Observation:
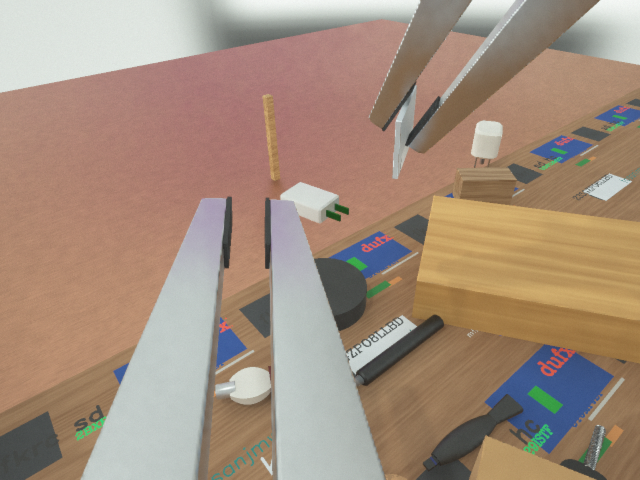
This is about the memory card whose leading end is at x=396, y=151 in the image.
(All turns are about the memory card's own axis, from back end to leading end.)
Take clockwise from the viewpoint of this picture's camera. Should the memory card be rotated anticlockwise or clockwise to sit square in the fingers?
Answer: clockwise
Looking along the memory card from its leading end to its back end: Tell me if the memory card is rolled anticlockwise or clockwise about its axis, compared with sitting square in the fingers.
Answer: anticlockwise
